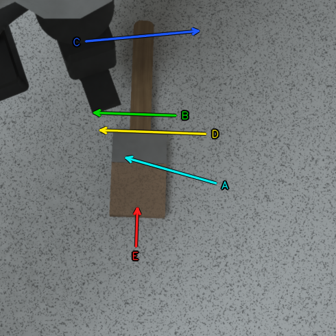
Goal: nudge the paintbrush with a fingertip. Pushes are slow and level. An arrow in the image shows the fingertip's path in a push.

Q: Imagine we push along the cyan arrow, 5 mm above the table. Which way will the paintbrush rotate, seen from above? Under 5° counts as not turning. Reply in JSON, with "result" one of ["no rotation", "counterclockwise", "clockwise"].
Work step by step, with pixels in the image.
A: The push goes from (215, 183) to (126, 157).
In the image, it goes mostly left.
The center of mass is at (139, 136).
The push's line passes below the center of mass.
Pushing left, below the center of mass, turns it clockwise.
Answer: {"result": "clockwise"}
